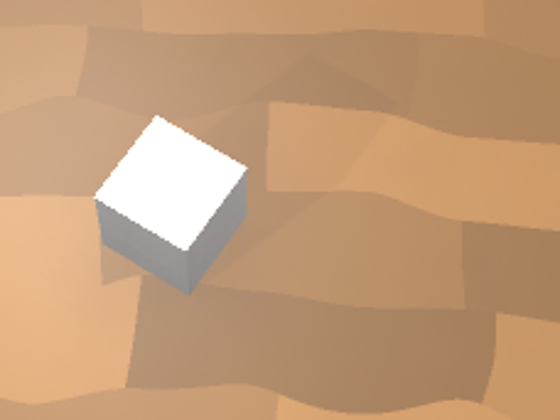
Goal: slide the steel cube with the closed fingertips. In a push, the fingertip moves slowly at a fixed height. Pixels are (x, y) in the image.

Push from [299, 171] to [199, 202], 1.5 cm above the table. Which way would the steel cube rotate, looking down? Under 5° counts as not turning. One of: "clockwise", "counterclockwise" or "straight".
clockwise
